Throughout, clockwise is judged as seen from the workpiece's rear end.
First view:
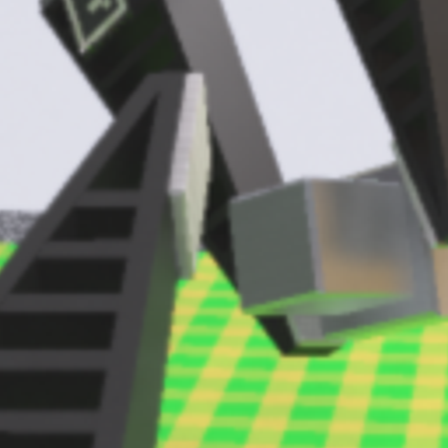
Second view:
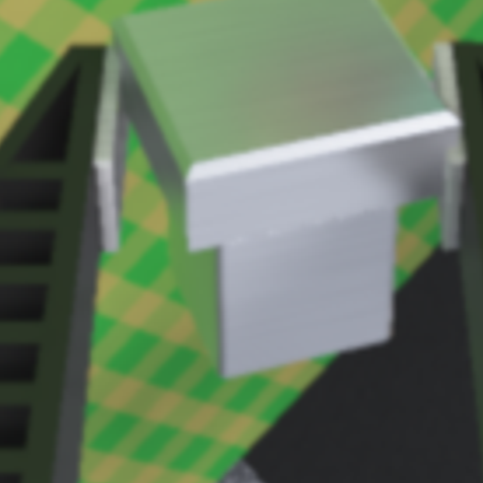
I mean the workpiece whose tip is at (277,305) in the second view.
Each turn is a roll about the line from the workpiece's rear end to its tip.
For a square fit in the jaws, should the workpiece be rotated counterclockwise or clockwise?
clockwise
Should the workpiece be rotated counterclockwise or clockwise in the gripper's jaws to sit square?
clockwise
